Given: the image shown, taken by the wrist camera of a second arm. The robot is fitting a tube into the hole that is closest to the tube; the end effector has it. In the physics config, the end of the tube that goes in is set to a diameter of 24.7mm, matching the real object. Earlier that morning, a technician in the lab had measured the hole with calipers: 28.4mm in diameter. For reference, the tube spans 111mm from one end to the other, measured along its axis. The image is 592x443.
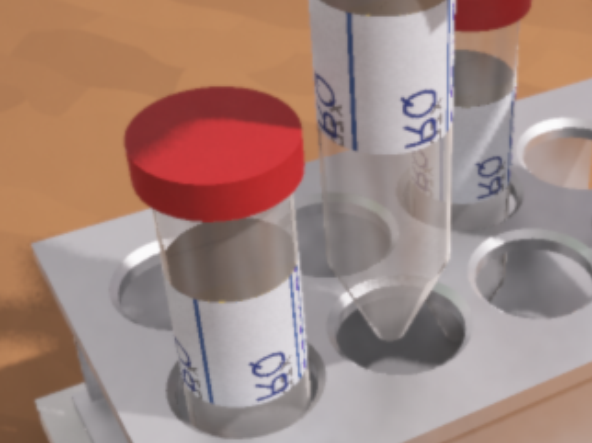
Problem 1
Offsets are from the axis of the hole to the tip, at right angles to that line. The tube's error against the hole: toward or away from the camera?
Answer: Toward

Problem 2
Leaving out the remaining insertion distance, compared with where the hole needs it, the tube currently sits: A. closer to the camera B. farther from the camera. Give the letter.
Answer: A

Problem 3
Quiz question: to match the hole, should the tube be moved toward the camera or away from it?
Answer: Away from it

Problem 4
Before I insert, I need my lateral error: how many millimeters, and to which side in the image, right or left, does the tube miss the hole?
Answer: 2.2 mm, left
